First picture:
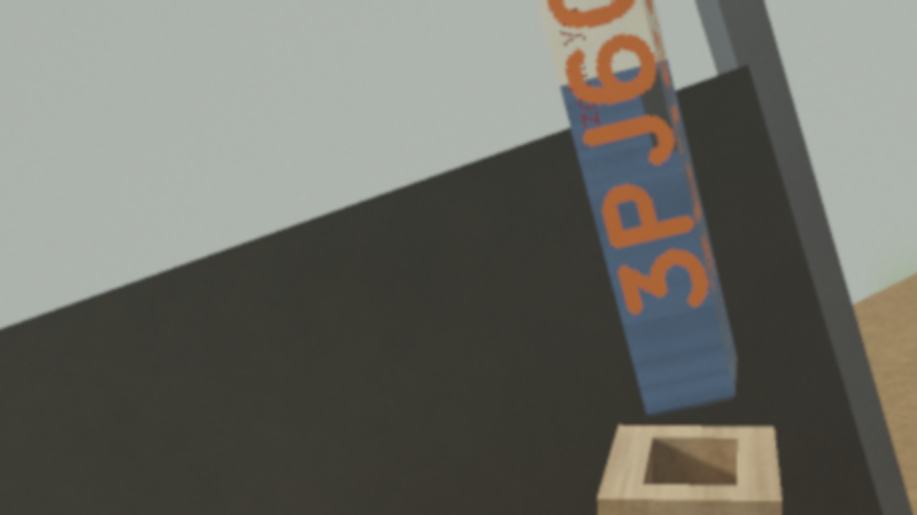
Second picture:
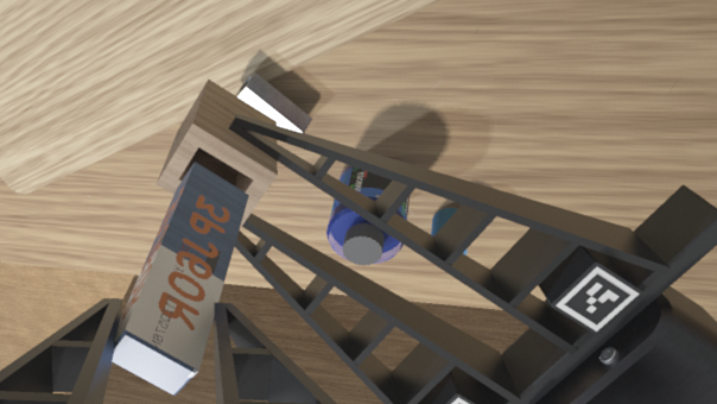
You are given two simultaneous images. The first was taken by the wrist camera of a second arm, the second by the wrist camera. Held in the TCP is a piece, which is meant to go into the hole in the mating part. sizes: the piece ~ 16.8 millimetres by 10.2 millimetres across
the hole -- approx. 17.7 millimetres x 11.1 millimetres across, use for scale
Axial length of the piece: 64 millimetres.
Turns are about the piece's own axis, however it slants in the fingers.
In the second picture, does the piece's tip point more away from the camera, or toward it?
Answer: Away
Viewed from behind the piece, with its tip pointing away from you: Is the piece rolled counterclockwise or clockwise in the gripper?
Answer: Clockwise
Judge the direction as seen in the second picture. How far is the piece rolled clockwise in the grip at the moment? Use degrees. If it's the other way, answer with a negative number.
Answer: 27
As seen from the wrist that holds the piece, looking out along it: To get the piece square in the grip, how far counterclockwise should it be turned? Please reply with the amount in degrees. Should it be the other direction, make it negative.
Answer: 27
